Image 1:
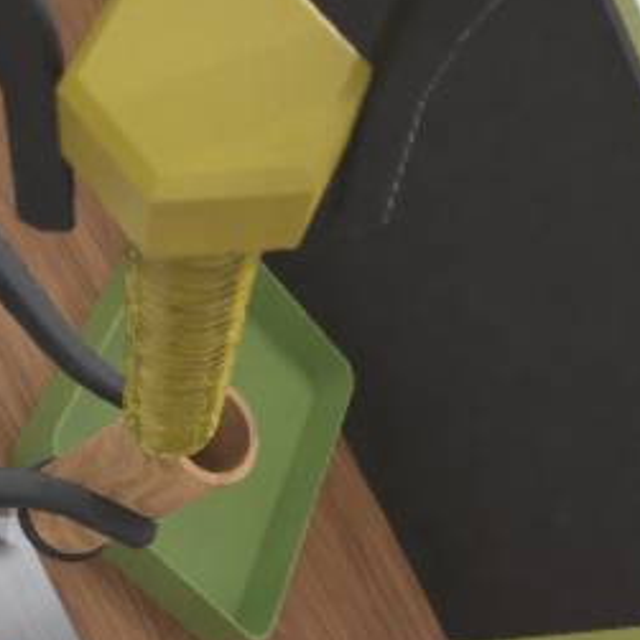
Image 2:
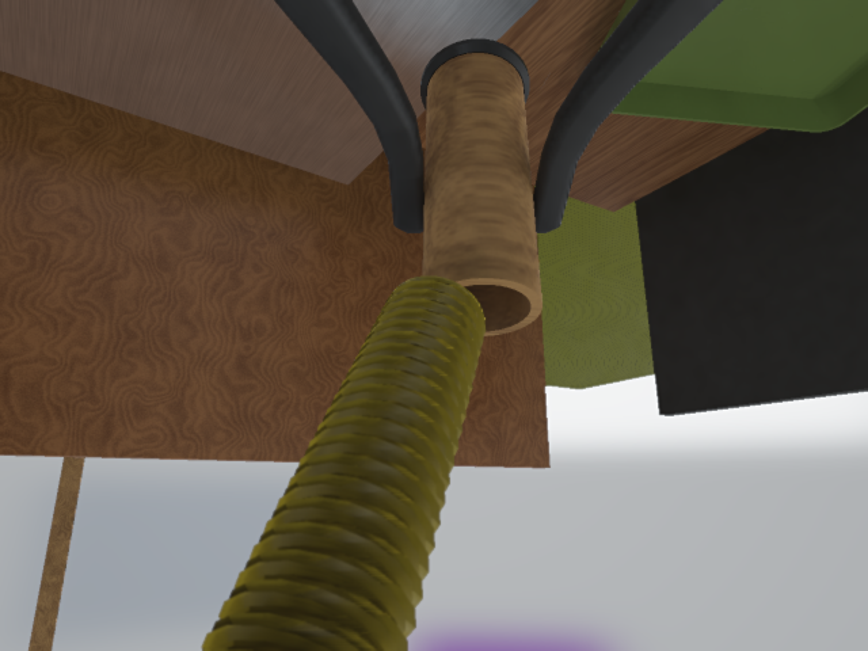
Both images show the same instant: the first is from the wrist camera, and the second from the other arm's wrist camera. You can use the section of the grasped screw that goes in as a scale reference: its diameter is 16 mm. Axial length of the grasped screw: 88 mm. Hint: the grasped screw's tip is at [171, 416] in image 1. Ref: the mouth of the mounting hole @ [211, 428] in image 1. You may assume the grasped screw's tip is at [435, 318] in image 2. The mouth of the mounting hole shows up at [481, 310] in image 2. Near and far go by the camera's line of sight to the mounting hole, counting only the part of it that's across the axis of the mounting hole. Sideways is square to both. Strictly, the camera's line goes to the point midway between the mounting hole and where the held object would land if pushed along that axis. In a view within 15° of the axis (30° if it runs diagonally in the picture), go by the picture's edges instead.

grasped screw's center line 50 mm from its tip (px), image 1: [190, 272]
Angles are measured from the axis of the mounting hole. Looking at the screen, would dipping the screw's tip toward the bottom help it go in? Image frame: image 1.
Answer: No
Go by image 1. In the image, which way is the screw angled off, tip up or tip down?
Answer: Tip down
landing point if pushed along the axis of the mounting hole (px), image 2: [435, 272]
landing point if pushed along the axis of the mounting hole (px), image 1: [144, 432]
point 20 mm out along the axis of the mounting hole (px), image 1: [280, 389]
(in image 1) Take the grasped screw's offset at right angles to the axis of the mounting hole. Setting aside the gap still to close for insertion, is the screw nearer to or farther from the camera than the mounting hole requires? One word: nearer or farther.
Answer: nearer
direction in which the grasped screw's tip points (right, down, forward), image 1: [-0.02, 0.35, 0.94]
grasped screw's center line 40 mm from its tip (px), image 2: [346, 550]
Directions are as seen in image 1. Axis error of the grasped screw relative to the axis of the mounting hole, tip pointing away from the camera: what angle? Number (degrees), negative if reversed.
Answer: +27
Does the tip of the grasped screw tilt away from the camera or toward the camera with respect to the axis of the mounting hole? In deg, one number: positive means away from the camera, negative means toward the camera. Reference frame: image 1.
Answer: +27
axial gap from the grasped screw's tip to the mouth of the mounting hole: 8 mm
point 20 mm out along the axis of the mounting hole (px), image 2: [484, 418]
